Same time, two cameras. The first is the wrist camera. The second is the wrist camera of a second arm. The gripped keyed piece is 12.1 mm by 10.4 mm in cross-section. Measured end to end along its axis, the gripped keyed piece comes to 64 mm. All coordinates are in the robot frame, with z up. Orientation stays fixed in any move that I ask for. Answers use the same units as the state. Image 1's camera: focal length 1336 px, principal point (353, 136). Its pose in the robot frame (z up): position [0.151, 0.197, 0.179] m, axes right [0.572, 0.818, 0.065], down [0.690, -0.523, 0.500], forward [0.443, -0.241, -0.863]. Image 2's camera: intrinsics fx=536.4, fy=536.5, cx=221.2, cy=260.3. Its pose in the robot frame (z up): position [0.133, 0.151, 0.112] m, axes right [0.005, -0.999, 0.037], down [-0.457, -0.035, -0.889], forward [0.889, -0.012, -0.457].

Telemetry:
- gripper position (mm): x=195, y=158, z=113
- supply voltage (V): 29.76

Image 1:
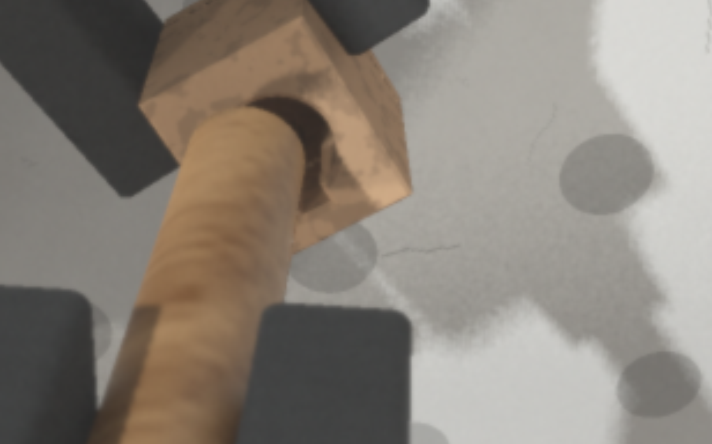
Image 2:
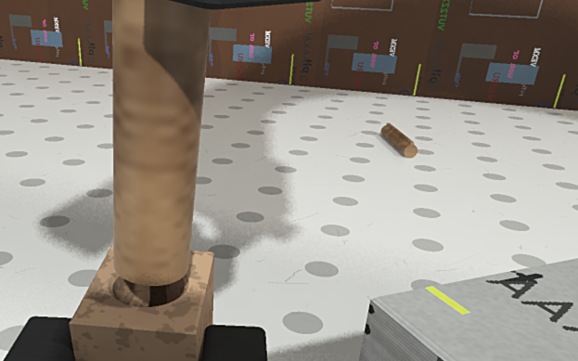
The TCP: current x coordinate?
195
